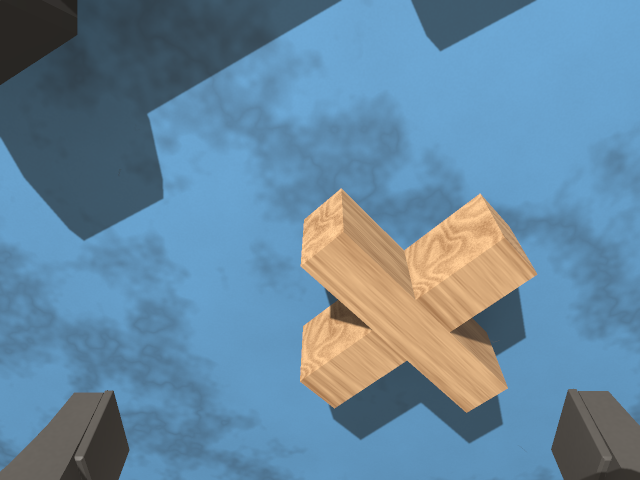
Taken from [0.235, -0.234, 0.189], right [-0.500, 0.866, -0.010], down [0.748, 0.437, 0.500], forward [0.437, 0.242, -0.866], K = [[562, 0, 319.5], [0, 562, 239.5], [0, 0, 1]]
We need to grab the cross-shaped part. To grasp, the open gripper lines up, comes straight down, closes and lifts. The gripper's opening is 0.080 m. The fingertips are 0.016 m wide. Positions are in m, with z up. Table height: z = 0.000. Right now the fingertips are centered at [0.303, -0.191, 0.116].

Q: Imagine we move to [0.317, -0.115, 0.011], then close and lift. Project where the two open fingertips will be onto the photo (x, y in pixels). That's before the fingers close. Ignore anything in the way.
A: [380, 305] and [586, 304]

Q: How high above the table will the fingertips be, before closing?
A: 0.011 m

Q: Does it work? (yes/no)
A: no

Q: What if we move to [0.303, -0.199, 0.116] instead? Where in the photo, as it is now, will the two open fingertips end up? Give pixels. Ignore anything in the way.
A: [84, 405] and [527, 404]

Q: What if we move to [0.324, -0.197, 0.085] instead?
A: [110, 363] and [435, 362]

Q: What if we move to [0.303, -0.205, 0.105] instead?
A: [73, 347] and [481, 345]

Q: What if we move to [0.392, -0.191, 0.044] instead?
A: [99, 415] and [318, 415]

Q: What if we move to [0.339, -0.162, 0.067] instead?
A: [223, 399] and [490, 399]

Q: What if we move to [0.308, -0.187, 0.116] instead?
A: [135, 445] and [557, 445]
